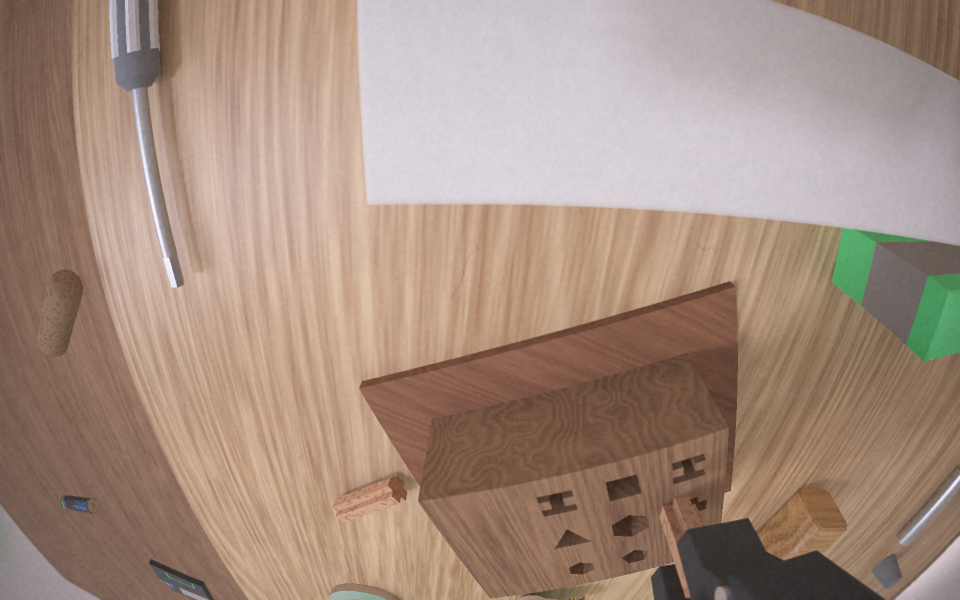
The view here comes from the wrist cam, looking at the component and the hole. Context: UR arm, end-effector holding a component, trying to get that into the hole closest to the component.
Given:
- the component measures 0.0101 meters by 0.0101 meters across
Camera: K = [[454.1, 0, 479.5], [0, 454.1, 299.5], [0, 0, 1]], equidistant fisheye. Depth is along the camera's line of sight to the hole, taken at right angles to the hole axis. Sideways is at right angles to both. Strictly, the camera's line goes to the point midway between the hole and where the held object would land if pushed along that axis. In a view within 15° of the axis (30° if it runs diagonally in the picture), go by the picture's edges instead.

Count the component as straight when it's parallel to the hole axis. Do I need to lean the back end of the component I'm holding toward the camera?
No.
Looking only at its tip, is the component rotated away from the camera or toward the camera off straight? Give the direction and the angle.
Away from the camera, 15°
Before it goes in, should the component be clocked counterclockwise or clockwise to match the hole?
counterclockwise
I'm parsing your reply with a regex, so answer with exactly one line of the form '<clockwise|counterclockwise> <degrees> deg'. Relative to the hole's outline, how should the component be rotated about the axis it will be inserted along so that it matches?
counterclockwise 19 deg
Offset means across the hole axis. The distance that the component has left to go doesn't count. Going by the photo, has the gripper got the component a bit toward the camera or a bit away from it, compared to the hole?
A bit toward the camera, 4 mm.
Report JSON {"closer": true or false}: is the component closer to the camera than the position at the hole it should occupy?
{"closer": true}
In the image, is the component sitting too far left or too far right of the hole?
Left
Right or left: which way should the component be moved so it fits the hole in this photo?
right
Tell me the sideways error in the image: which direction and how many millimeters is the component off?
Left, 3 mm
